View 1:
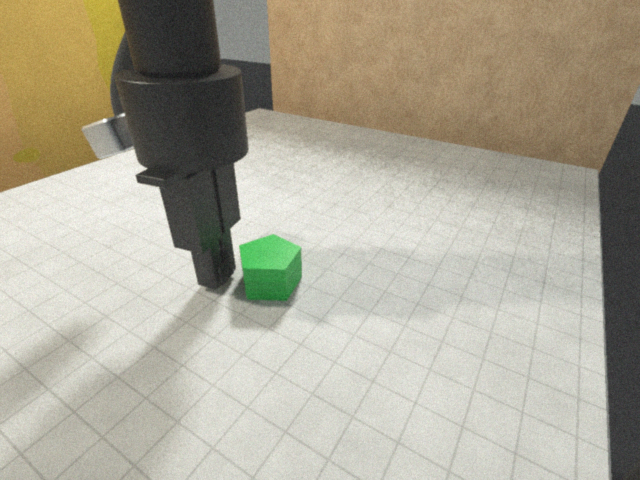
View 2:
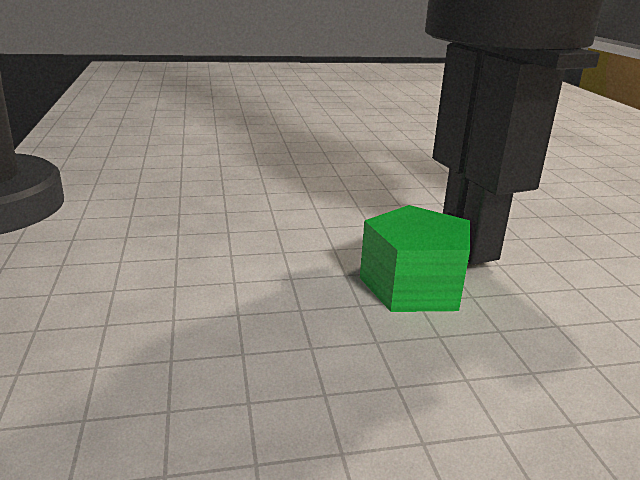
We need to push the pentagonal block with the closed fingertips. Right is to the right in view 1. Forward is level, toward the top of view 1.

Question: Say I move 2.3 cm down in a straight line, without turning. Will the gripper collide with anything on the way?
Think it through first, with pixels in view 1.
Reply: Path of the gripper's tip: [217, 276] to [221, 296]
Height above the table: 0.6 cm to -1.7 cm
After 0.7 cm, a finger hits the table at [234, 278].
Answer: Yes.
